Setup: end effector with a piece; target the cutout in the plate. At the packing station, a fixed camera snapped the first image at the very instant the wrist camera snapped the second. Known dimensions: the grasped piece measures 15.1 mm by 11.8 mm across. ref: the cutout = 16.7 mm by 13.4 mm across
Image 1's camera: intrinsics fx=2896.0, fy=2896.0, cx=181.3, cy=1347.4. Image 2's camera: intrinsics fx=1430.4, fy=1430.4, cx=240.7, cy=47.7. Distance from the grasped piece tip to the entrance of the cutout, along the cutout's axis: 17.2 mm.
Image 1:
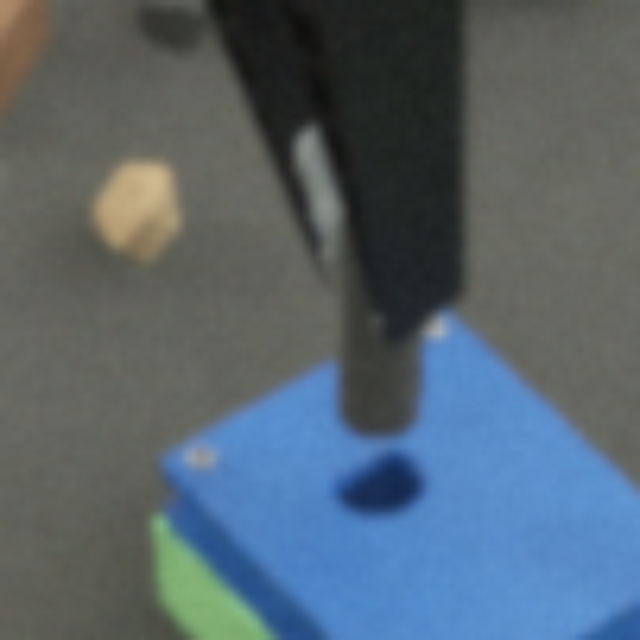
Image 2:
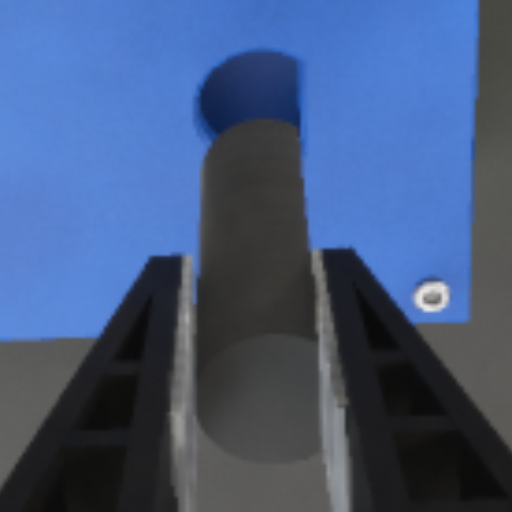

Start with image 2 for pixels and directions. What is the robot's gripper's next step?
It's lined up and straight, so push it straight in.
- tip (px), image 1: (378, 409)
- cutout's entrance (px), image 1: (377, 479)
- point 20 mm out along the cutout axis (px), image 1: (379, 395)
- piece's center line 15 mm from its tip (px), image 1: (380, 343)
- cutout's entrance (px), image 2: (261, 110)
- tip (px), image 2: (263, 174)
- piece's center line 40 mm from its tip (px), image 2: (273, 387)
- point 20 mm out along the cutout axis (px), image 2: (265, 187)
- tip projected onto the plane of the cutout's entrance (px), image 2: (260, 109)
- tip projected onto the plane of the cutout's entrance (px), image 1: (377, 480)
